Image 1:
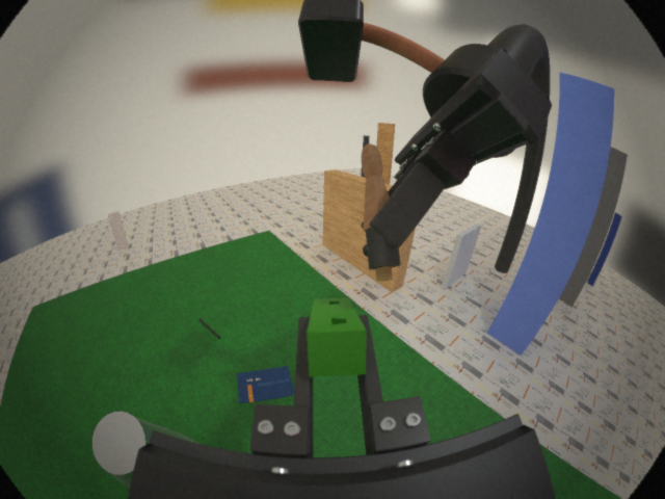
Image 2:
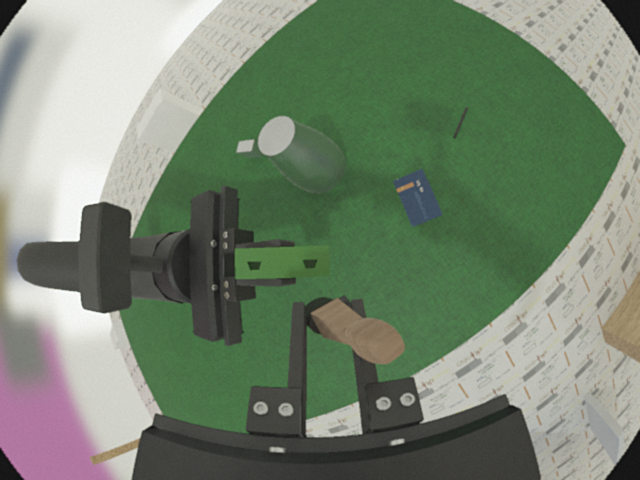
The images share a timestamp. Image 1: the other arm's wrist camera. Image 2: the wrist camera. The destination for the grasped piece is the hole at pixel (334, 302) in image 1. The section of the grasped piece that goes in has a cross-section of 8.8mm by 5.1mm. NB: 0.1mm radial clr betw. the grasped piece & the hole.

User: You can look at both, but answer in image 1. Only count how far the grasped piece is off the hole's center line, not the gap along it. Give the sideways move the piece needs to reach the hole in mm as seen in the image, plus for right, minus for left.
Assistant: -26 mm
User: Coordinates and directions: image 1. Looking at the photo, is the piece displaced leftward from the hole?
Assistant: No
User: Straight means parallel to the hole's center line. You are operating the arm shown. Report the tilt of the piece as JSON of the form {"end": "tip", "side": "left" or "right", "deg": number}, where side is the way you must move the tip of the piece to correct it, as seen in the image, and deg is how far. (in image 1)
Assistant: {"end": "tip", "side": "left", "deg": 3}
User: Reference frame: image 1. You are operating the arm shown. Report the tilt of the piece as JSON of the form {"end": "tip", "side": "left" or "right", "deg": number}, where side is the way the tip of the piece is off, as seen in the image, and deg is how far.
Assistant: {"end": "tip", "side": "right", "deg": 3}
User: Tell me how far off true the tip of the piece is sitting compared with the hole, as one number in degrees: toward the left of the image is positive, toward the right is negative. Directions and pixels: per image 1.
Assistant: -3°
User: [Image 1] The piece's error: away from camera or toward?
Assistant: Away from the camera.
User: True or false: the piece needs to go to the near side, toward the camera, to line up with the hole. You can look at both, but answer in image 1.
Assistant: True
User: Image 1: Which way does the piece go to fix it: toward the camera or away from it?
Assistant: Toward the camera, 5 mm.
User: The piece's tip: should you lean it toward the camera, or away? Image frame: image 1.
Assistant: away
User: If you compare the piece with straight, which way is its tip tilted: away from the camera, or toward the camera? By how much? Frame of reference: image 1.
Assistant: Toward the camera, 9 degrees
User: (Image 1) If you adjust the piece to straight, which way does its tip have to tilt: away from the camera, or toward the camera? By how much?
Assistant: Away from the camera, 9 degrees
